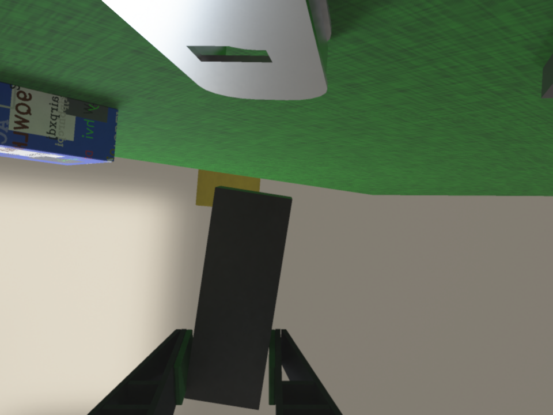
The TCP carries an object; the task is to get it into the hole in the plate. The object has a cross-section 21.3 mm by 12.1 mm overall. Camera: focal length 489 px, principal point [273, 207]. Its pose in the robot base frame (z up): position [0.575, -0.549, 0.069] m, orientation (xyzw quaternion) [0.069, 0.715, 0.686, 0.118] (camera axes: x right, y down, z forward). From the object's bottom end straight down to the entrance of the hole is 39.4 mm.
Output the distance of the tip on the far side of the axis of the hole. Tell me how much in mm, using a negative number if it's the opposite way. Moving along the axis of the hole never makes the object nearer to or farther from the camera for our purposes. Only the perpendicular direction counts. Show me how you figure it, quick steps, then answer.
Tip at [254, 192], hole at [230, 54]
Gap along the axis ≈ 39.4 mm
Pushed straight in, it lands at [265, 55]
Its miss has a component of 2.2 px closer to the camera
Scale that way ≈ 1.17 px/mm
Offset = 2.2 / 1.17 = 1.9 mm
Answer: -1.9

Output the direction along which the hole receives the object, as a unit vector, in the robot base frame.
[0.00, 0.00, -1.00]

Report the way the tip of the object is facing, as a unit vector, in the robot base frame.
[-0.11, -0.08, -0.99]

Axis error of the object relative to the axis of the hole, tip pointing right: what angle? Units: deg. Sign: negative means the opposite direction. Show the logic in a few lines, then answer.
Tip at [254, 192]
50 mm back along its center line: [229, 361]
If it were straight, that would be at [241, 369]
The difference has a component of 12.6 px left
At about 3.49 px/mm, that's 12.6 / 3.49 = 3.6 mm
Its rear end leans asin(3.6 / 50) = 4° that way, so its tip points right
Answer: 4

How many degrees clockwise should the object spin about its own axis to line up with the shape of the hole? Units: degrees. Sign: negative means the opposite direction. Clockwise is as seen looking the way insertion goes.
-10

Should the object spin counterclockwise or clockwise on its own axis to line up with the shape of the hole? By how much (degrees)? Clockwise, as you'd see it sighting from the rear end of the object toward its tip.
10 deg counterclockwise

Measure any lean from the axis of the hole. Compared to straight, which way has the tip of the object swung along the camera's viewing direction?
Toward the camera

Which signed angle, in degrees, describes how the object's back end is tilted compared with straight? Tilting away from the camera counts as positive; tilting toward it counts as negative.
+6°

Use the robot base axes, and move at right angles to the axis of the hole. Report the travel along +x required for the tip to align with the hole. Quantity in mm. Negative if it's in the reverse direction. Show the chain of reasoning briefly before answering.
Move right ≈ -10.0 mm, along [-0.94, 0.34, 0.00]
Move farther from the camera ≈ 1.9 mm, along [0.34, 0.94, 0.00]
x: -10.0 × -0.94 + 1.9 × 0.34 = 10.0 mm
Answer: 10.0

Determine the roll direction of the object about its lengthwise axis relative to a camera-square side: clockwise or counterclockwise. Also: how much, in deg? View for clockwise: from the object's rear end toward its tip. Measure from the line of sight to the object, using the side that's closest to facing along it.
3 deg counterclockwise

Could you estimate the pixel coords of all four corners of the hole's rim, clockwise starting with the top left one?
[185, 45], [263, 46], [272, 62], [201, 61]

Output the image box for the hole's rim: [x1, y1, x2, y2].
[185, 45, 272, 62]

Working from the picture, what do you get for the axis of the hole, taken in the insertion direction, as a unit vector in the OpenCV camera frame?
[0.07, -1.00, 0.03]
